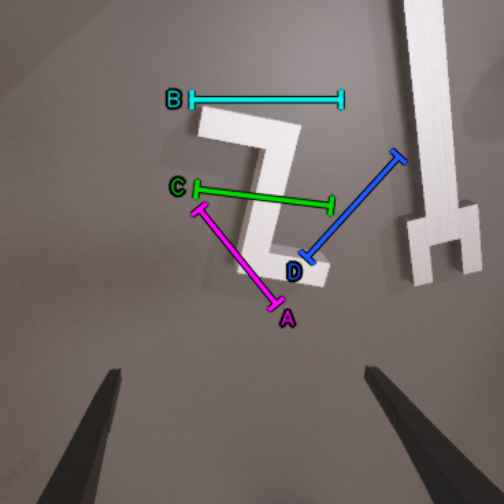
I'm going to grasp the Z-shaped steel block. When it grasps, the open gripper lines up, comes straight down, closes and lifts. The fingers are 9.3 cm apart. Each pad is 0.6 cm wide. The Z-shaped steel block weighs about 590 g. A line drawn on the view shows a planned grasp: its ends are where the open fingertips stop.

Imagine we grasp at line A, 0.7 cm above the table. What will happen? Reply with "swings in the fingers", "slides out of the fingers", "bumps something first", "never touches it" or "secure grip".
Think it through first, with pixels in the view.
Open fingertips: (199, 209) and (276, 304)
Way in: clear.
The fingers overlap it by 1.6 cm from their tips.
They meet a corner or a slope.
That's too steep for friction to hold.
Answer: slides out of the fingers
